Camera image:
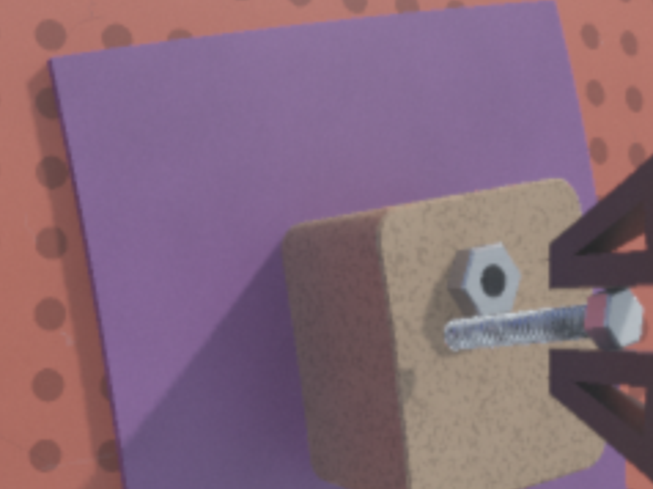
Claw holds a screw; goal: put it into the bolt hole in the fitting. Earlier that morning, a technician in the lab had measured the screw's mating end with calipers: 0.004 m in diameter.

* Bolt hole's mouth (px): [493, 281]
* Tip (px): [454, 335]
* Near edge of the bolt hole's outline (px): [480, 280]
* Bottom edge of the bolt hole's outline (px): [493, 298]
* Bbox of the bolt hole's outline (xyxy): [480, 263, 506, 298]
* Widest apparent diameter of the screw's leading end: 29 px
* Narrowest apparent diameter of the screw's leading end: 21 px
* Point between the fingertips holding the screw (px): [561, 318]
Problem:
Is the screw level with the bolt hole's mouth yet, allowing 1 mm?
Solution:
Yes
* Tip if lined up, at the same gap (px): [494, 281]
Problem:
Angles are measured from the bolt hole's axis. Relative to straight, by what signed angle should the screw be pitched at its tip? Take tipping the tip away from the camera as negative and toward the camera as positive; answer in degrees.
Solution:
-4°
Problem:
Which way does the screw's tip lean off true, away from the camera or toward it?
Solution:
Toward
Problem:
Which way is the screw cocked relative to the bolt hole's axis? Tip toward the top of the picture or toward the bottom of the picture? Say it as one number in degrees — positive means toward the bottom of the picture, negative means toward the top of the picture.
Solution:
+5
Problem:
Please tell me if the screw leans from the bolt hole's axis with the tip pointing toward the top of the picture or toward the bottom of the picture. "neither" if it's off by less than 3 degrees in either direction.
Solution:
Down
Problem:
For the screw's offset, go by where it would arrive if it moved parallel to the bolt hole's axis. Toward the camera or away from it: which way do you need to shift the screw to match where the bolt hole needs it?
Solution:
Away
